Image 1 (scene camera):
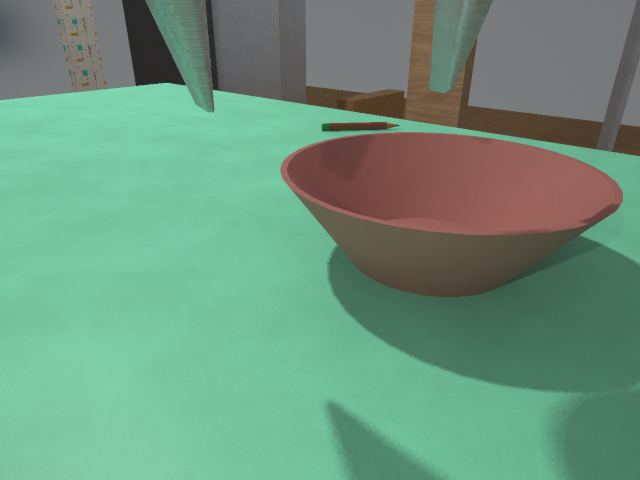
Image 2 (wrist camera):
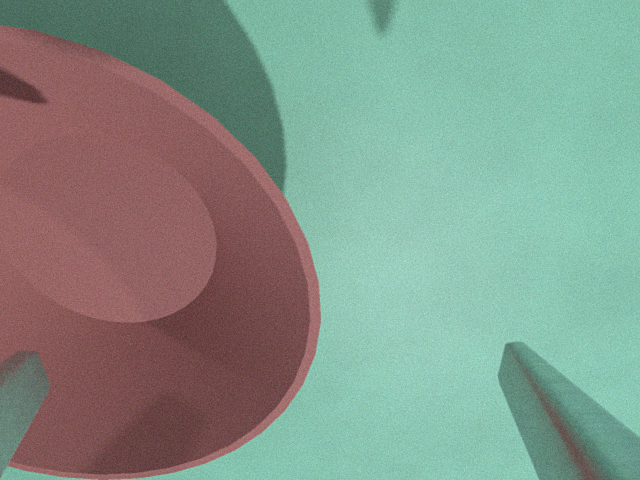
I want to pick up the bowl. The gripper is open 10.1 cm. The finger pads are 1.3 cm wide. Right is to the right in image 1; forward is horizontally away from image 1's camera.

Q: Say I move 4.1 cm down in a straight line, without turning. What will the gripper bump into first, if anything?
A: Nothing
